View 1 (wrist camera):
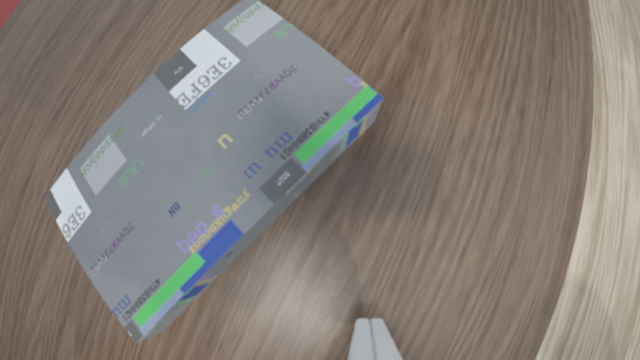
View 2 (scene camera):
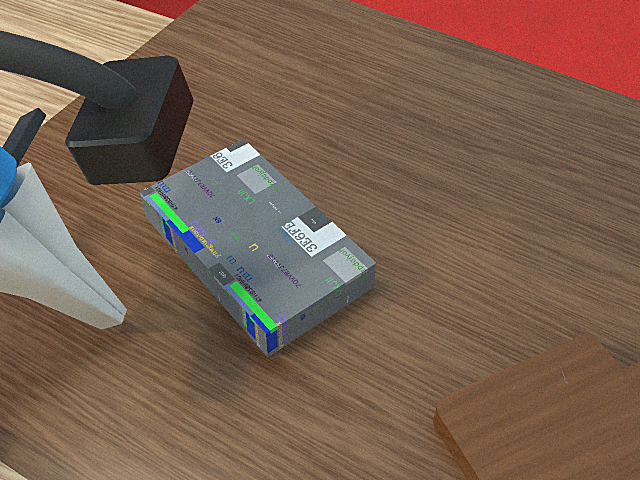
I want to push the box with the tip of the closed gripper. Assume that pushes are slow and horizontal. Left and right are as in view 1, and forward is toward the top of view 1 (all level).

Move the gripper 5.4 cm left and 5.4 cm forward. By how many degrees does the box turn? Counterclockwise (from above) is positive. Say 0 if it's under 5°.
0

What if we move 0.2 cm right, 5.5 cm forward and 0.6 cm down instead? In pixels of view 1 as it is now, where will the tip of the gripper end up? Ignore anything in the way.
(369, 178)
